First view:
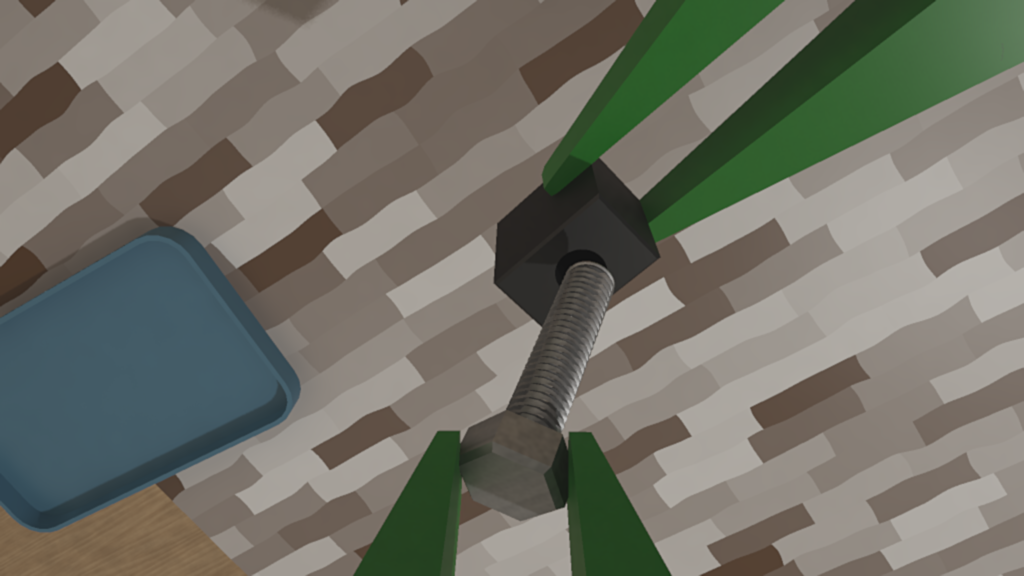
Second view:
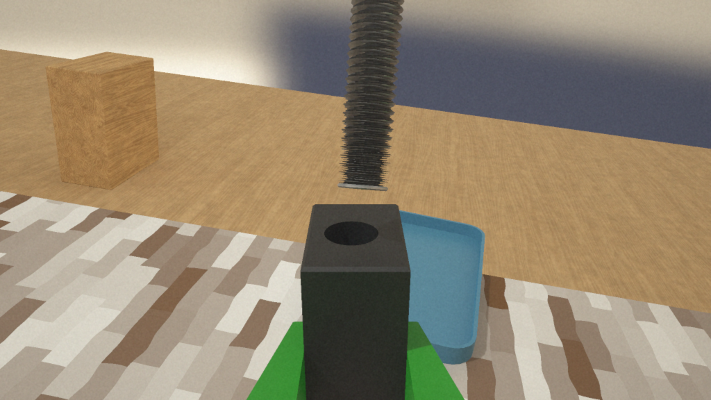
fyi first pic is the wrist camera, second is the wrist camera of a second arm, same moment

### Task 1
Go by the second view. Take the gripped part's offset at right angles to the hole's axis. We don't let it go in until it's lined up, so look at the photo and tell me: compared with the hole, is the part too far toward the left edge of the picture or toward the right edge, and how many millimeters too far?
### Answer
Toward the right edge, 2 mm

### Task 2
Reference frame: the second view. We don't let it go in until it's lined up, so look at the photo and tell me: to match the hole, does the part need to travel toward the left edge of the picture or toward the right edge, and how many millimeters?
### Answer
Toward the left edge, 2 mm

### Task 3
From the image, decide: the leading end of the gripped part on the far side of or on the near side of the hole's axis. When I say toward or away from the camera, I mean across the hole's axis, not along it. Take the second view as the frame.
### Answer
Near side

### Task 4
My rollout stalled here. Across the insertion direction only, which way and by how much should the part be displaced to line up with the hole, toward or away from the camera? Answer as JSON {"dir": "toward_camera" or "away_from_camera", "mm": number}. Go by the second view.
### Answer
{"dir": "away_from_camera", "mm": 3}

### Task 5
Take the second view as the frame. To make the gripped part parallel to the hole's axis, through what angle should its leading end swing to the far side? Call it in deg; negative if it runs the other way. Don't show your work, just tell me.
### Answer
21
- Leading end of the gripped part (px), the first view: (590, 280)
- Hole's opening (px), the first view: (581, 272)
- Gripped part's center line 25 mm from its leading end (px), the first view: (555, 367)
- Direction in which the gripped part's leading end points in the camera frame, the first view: [0.32, -0.61, 0.73]
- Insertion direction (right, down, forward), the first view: [0.01, -0.48, 0.88]
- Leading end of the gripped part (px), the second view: (362, 189)
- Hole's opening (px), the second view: (351, 232)
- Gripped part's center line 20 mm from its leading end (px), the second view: (371, 83)
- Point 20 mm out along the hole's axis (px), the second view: (350, 137)
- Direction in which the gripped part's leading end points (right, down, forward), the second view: [-0.08, 1.00, 0.03]
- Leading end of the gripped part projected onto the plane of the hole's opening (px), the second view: (362, 240)
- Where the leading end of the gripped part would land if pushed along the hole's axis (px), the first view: (586, 256)
